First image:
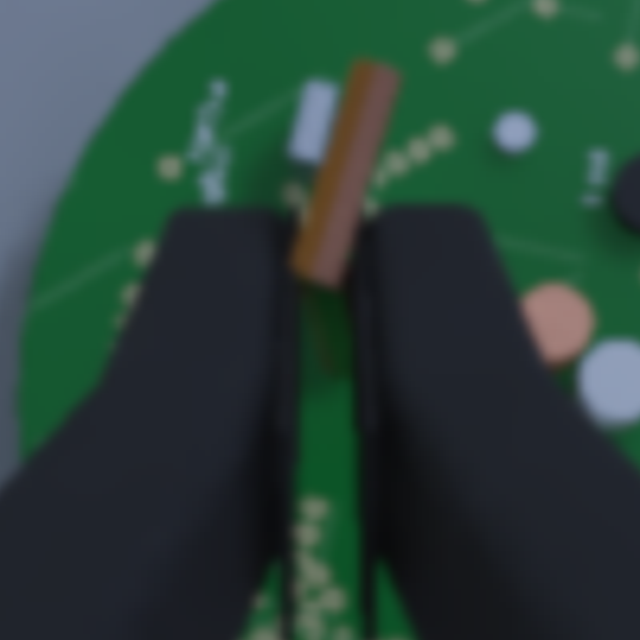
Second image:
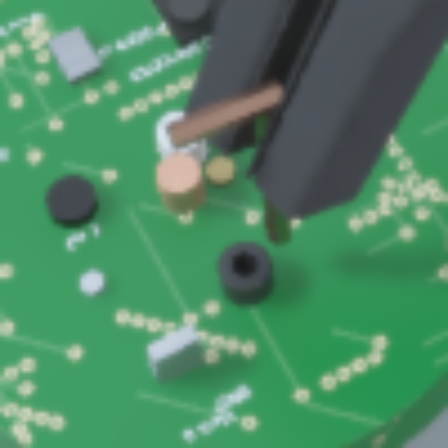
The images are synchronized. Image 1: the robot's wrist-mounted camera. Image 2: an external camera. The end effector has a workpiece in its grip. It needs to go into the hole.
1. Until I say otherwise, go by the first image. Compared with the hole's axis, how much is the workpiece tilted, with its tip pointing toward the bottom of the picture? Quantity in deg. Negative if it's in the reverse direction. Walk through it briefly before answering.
Tip at (342, 361)
30 mm back along its center line: (325, 279)
If it were straight, that would be at (338, 271)
The difference has a component of 7.9 px toward the bottom of the picture
At about 14.83 px/mm, that's 7.9 / 14.83 = 0.5 mm
Its top leans asin(0.5 / 30) = 1° that way, so its tip points toward the top of the picture
Answer: -1
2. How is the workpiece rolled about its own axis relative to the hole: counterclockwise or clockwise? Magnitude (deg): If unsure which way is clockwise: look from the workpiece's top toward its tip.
Can't tell exactly from this view: probably between 19° clockwise and 16° counterclockwise. I'd look again from closer, or from another side.
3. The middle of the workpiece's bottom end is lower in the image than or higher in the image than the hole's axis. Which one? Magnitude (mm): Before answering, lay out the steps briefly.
Tip at (342, 361), hole at (353, 300)
Gap along the axis ≈ 2.3 mm
Pushed straight in, it lands at (343, 367)
Its miss has a component of 66.4 px toward the bottom of the picture
Scale that way ≈ 12.15 px/mm
Offset = 66.4 / 12.15 = 5.5 mm
Answer: Lower, 5.5 mm
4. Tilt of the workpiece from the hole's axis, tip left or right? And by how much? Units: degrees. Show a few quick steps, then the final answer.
Tip at (342, 361)
30 mm back along its center line: (325, 279)
If it were straight, that would be at (338, 271)
The difference has a component of 13.1 px left
At about 15.41 px/mm, that's 13.1 / 15.41 = 0.9 mm
Its top leans asin(0.9 / 30) = 2° that way, so its tip points right
Answer: Right, 2°
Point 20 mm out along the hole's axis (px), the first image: (352, 238)
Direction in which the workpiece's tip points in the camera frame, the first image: [0.02, 0.20, 0.98]
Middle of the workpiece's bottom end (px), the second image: (279, 234)
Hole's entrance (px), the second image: (244, 264)
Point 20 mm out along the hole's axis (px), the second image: (231, 191)
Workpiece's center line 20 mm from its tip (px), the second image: (272, 162)
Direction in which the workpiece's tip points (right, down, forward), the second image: [0.01, 0.54, 0.84]
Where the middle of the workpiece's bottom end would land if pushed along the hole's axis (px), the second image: (280, 243)
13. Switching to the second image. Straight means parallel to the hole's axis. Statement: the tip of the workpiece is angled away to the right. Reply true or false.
false
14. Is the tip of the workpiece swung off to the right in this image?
No.
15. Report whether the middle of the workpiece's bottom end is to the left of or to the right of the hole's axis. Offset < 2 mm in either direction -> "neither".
Right
